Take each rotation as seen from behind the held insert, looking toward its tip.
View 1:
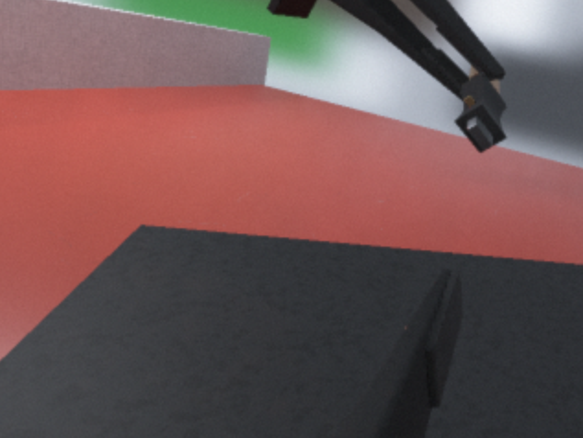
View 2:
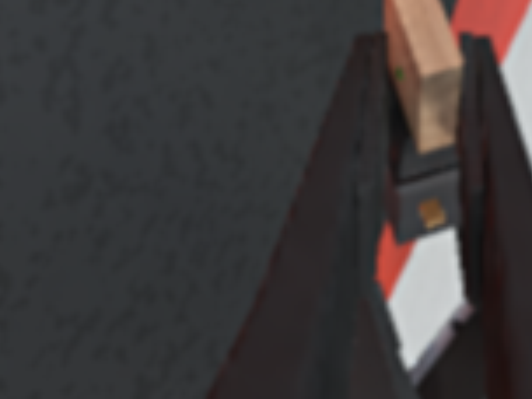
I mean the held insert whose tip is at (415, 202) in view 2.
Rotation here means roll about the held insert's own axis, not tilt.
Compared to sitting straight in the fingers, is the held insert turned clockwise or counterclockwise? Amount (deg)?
18.9° counterclockwise
